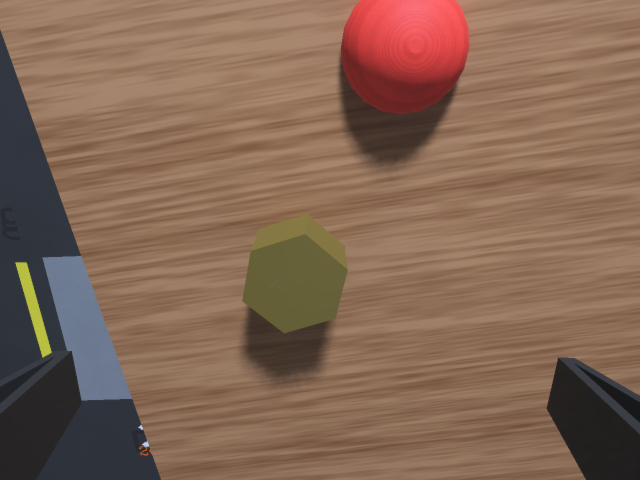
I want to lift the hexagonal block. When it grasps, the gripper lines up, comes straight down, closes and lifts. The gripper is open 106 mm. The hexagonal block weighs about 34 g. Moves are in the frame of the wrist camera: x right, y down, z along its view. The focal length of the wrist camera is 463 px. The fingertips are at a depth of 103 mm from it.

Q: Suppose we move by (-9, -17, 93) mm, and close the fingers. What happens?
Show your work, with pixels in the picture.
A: Open fingertips: (170, 271) and (420, 275)
Their height above the table: 21 mm
Way in: clear.
The fingers overlap it by 7 mm from their tips.
Width at the pads: 42 mm
Once gripped, the pads press on it about 5° from head-on.
Weight: about 34 g
Center of mass: (295, 272), 2 mm horizontally from the middle of where it's gripped
The pads can hold that.
Answer: It's held firmly, and lifts cleanly.

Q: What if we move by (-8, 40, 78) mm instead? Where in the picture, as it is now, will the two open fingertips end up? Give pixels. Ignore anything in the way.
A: (160, 420) and (430, 423)

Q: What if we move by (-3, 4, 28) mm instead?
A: (119, 361) and (491, 366)

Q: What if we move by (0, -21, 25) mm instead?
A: (125, 275) and (506, 280)

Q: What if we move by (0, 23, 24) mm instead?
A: (123, 434) and (507, 439)

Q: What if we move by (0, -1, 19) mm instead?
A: (114, 351) and (516, 356)
